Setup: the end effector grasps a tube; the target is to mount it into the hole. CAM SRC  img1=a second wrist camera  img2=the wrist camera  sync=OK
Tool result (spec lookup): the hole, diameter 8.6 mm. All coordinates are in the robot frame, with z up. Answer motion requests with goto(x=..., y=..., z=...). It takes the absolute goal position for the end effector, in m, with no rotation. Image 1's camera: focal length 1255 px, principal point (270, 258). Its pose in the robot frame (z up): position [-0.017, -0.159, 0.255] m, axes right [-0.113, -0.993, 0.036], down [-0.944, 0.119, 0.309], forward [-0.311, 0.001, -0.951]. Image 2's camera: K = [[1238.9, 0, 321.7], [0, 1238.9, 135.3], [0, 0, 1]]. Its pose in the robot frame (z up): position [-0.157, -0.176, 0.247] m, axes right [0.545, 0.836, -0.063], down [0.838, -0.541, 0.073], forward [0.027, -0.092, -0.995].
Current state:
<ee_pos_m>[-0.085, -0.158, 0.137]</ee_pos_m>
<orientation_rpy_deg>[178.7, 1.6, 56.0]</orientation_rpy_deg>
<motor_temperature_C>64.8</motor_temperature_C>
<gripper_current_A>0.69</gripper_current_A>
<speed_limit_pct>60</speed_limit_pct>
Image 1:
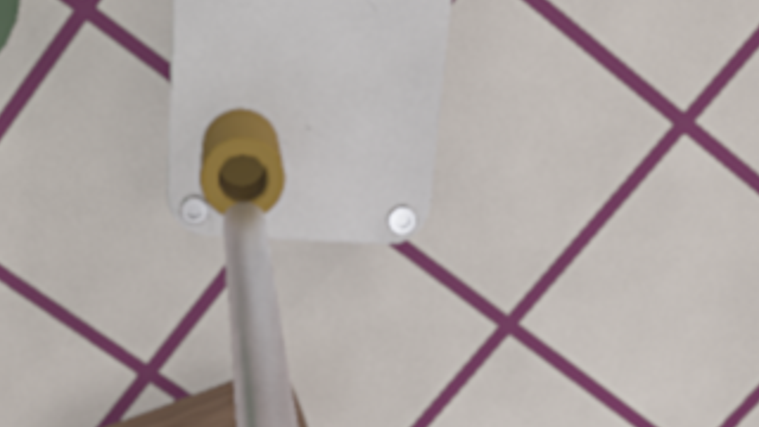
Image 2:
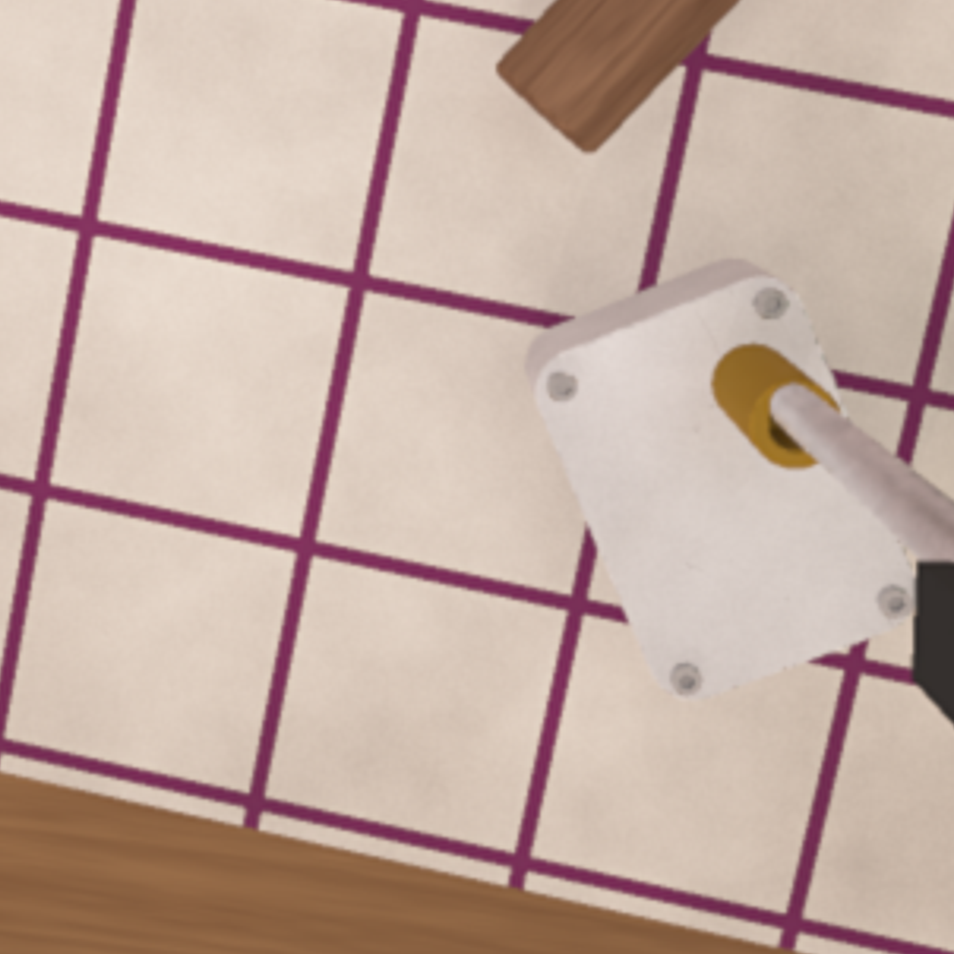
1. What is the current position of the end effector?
[-0.085, -0.158, 0.137]
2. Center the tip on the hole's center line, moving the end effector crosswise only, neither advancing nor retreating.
goto(x=-0.079, y=-0.159, z=0.137)
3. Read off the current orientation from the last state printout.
[178.7, 1.6, 56.0]
